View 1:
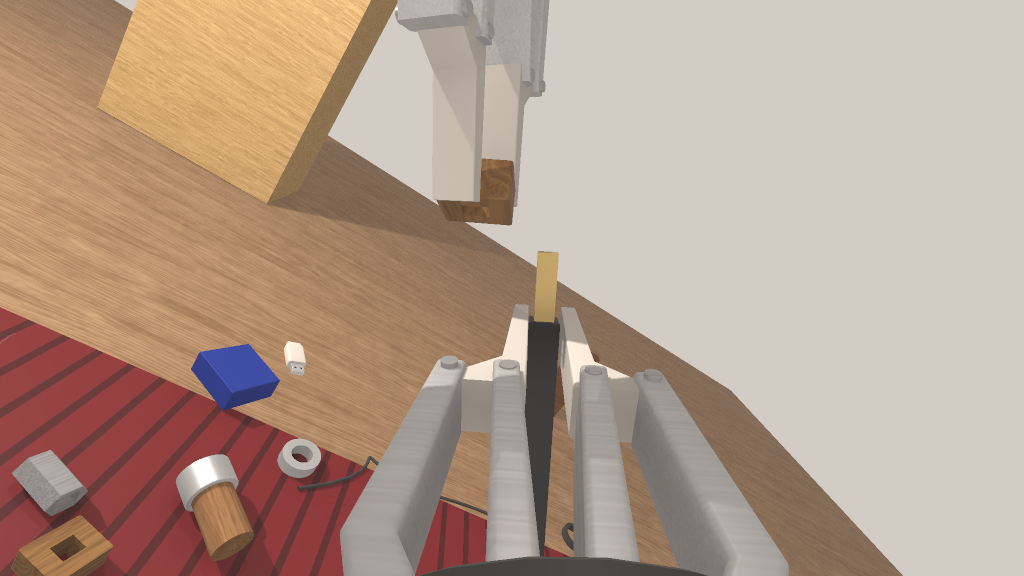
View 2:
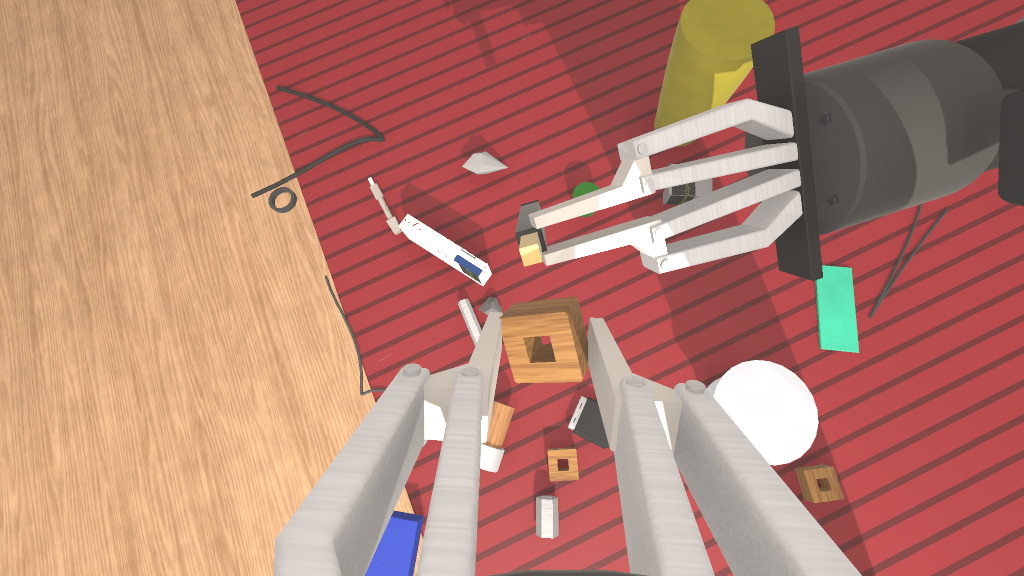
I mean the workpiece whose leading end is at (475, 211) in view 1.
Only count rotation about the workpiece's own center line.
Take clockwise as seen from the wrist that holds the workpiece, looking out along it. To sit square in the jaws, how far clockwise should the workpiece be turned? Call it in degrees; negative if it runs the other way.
+18
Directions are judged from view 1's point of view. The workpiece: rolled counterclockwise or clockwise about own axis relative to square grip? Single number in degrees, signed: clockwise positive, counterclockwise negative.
+18
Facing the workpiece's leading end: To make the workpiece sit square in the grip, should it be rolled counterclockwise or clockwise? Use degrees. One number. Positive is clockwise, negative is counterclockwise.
-18
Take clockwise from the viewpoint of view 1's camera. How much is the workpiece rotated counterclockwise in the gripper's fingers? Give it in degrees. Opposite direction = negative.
-18
